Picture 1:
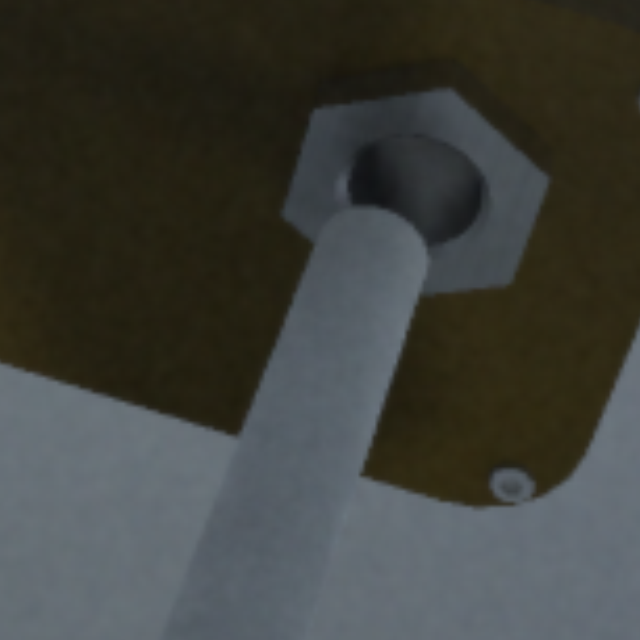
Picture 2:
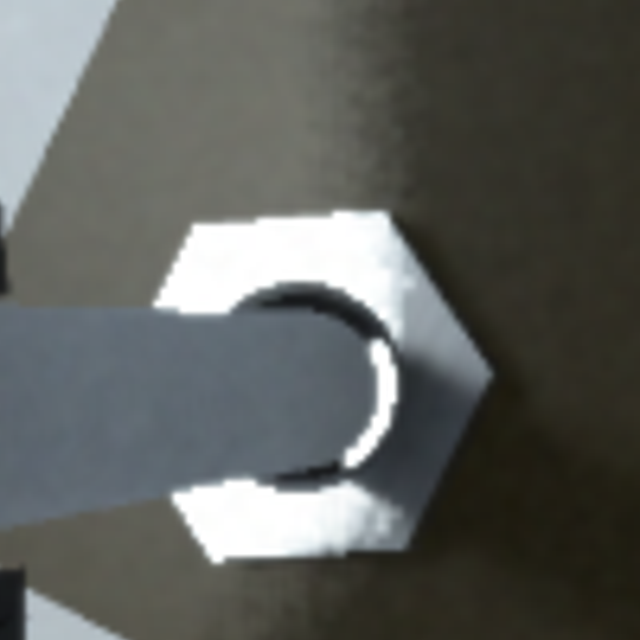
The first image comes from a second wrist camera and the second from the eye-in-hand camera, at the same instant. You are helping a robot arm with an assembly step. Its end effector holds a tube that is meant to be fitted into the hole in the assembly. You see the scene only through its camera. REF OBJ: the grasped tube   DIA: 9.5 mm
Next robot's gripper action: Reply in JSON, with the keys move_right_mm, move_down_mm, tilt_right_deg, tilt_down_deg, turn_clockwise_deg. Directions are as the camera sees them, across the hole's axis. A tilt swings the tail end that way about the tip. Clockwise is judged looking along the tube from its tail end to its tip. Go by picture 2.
{"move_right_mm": -2.3, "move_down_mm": -0.5, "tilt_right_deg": -3, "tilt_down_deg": -3, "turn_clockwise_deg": 0}
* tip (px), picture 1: (372, 253)
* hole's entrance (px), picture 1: (413, 197)
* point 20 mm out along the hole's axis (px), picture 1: (383, 341)
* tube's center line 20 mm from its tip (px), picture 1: (320, 396)
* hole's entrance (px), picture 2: (297, 386)
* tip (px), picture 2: (302, 389)
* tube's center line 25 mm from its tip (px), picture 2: (219, 396)
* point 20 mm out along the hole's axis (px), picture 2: (215, 373)
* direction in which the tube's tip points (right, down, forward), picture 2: [0.33, -0.01, 0.94]
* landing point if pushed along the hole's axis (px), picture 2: (334, 394)
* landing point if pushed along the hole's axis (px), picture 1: (385, 195)
